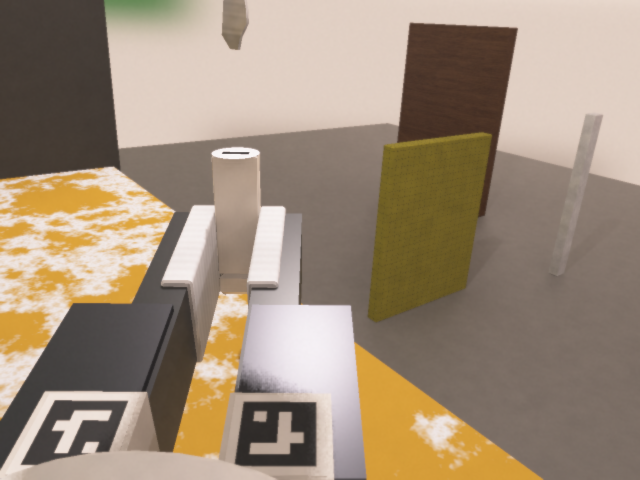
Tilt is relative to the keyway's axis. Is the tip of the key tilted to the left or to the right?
The tip is tilted to the left.

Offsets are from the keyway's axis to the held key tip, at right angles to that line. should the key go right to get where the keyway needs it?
no

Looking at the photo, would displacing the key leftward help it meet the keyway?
Yes
